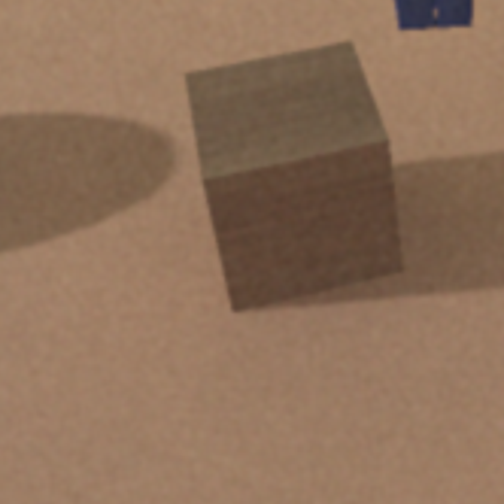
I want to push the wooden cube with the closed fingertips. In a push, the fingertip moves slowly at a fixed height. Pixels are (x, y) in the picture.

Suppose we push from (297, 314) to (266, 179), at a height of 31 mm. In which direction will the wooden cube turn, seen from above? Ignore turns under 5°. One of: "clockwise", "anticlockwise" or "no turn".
clockwise
